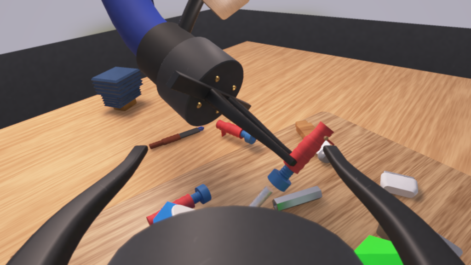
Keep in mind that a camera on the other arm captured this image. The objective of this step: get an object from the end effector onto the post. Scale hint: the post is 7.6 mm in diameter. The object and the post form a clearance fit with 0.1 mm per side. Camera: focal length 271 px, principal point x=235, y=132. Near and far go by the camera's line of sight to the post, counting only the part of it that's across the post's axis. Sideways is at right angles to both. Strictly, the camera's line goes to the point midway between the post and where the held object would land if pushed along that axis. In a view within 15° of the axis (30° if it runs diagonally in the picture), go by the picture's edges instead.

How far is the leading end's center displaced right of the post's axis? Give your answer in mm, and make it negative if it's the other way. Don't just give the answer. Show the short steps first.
Leading end at x=275, y=183, post at x=269, y=188
Gap along the axis ≈ 6.3 mm
Pushed straight on, it lands at x=270, y=189
Its miss has a component of 1.4 px right
Scale that way ≈ 1.28 px/mm
Offset = 1.4 / 1.28 = 1.1 mm
So: 1.1
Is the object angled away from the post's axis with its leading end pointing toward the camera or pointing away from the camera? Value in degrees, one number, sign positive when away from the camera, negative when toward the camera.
-1
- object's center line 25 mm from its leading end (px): x=296, y=160
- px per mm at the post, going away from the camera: 0.4
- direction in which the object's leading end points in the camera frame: [-0.62, 0.76, 0.21]
